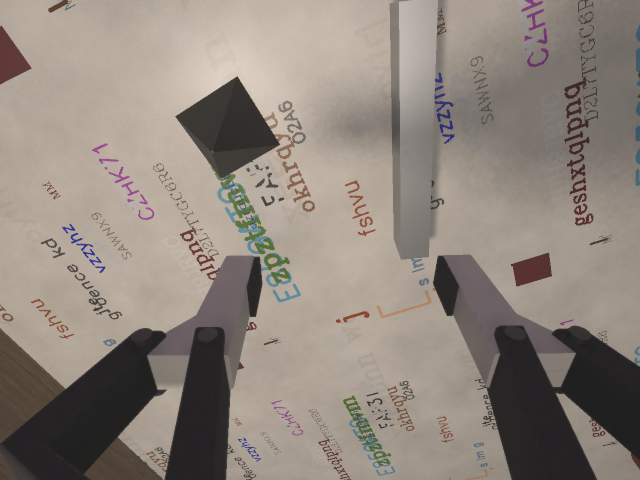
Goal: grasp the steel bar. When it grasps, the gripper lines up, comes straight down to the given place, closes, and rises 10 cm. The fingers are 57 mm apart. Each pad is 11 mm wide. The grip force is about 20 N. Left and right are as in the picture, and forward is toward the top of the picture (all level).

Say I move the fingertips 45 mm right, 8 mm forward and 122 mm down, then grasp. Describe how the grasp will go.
It's held firmly, and lifts cleanly.
